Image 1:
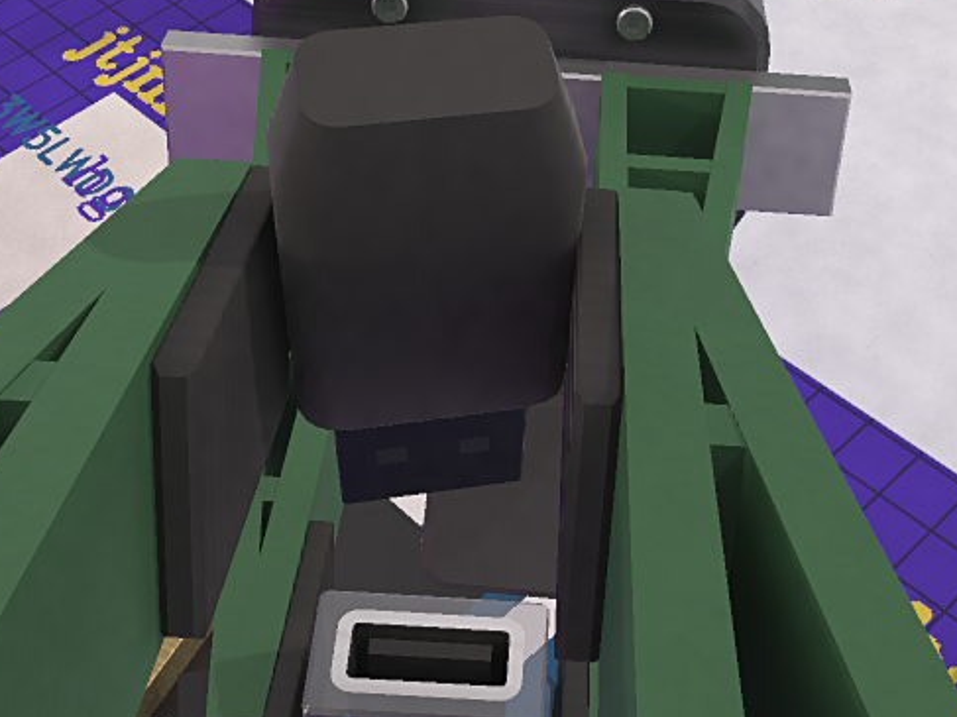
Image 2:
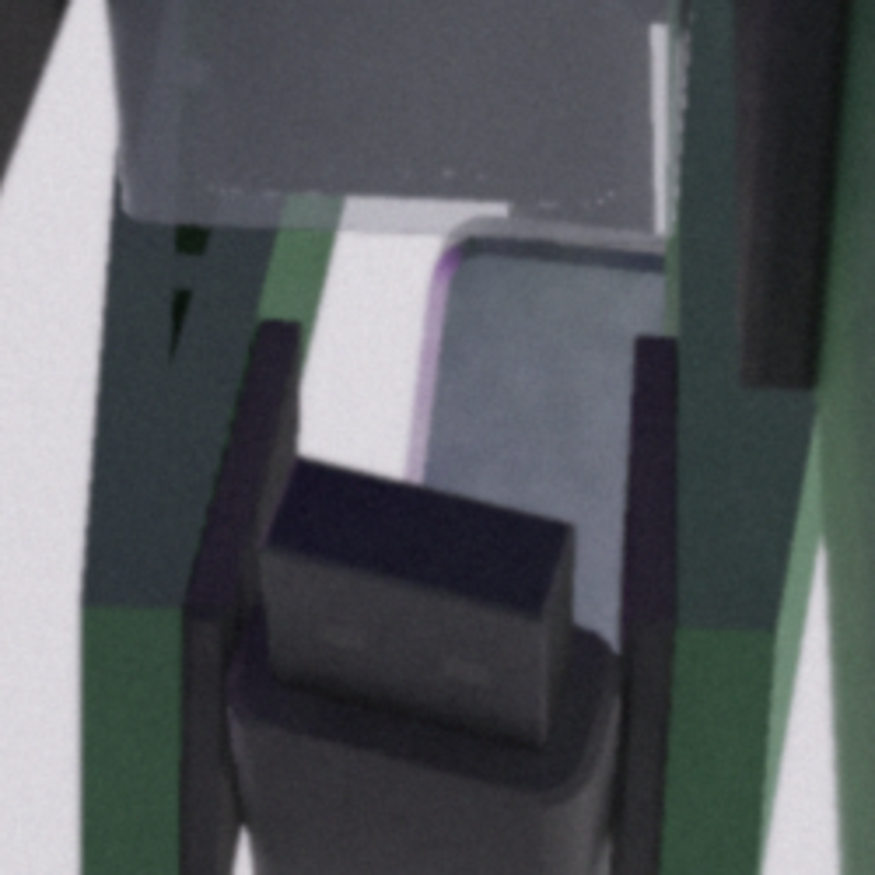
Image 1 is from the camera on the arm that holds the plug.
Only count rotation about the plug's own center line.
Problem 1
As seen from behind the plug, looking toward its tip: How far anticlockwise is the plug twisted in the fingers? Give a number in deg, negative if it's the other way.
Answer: 13
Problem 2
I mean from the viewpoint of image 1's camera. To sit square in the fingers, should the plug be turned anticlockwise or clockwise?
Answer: clockwise
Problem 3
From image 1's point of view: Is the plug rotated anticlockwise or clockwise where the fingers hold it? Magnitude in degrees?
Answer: anticlockwise, 13°
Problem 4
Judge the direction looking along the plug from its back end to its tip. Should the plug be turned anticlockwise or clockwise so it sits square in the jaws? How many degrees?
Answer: clockwise, 13°
